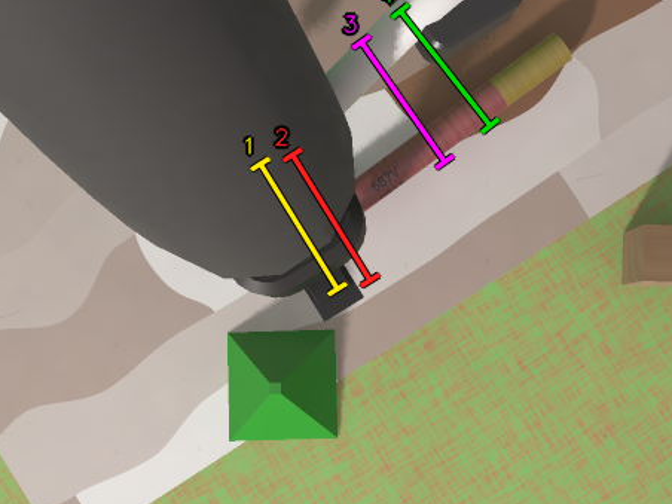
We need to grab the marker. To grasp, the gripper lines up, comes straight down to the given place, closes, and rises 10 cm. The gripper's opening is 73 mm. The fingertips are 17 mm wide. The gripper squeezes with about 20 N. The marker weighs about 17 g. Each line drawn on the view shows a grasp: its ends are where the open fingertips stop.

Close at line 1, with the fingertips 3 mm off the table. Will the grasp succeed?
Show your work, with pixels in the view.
Open fingertips: (260, 164) and (337, 289)
Way in: clear.
Between the pads: nothing. They close 9 mm to the side of it.
Answer: No.
